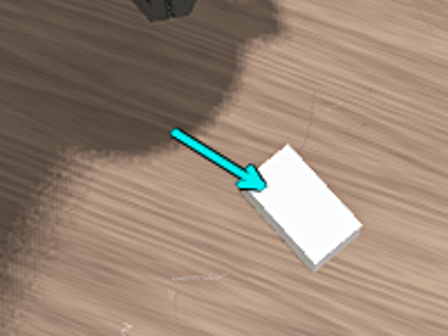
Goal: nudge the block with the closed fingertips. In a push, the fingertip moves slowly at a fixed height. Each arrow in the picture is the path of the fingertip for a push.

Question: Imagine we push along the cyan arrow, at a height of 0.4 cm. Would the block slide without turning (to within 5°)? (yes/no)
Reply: yes
